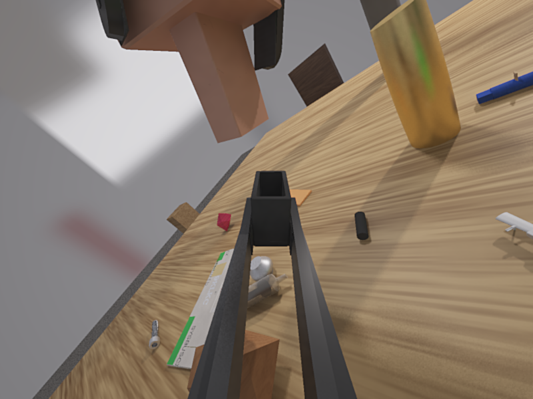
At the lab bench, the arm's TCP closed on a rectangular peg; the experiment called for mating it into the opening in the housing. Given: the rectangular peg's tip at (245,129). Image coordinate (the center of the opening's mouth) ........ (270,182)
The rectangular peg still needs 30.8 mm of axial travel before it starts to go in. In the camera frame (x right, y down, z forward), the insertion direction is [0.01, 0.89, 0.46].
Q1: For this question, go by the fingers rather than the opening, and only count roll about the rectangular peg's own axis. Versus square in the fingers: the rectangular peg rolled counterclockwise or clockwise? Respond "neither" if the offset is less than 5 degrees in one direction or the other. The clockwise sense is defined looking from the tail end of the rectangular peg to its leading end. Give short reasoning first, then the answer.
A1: Across its leading end, its midline runs from (235,132) to (257,126)
Square in the fingers, that would run from (238,131) to (253,128)
So it's rolled about 26° counterclockwise
Answer: counterclockwise
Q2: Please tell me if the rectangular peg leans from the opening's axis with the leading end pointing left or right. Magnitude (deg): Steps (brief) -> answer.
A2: Leading end at (245,129)
50 mm back along its center line: (208,22)
If it were straight, that would be at (239,16)
The difference has a component of 31.3 px left
At about 2.16 px/mm, that's 31.3 / 2.16 = 14.5 mm
Its tail end leans asin(14.5 / 50) = 17° that way, so its leading end points right
Answer: 17 degrees right
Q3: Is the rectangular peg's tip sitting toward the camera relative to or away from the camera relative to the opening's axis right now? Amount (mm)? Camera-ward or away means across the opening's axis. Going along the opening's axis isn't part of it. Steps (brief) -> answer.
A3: Leading end at (245,129), opening at (270,182)
Gap along the axis ≈ 30.8 mm
Pushed straight in, it lands at (248,179)
Its miss has a component of 3.5 px away from the camera
Scale that way ≈ 0.57 px/mm
Offset = 3.5 / 0.57 = 6.1 mm
Answer: 6.1 mm away
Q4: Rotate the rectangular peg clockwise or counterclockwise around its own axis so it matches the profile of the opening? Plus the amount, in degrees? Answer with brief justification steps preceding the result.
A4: Across its leading end, its midline runs from (235,132) to (257,126)
Matched to the opening, that would run from (233,133) to (258,125)
So it's rolled about 21° clockwise
Answer: 21 degrees counterclockwise
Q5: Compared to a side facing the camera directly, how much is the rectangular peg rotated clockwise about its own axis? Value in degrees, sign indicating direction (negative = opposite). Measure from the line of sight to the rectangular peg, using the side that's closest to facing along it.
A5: 30
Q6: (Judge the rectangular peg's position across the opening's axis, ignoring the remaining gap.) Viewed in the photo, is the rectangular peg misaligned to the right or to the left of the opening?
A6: Left
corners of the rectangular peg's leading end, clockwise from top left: (216,143), (249,124), (269,118), (241,137)
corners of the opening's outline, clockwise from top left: (259,171), (281,171), (285,196), (256,196)
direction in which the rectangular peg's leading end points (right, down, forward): [0.30, 0.84, 0.46]
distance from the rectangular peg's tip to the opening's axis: 15.4 mm
